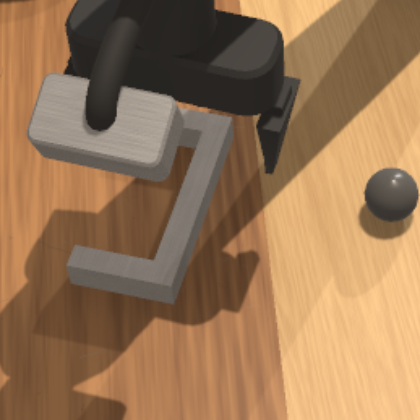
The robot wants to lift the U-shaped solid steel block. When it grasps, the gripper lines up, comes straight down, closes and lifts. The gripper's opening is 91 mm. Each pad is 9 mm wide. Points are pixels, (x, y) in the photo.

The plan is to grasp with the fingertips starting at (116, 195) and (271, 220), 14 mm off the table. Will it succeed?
Yes
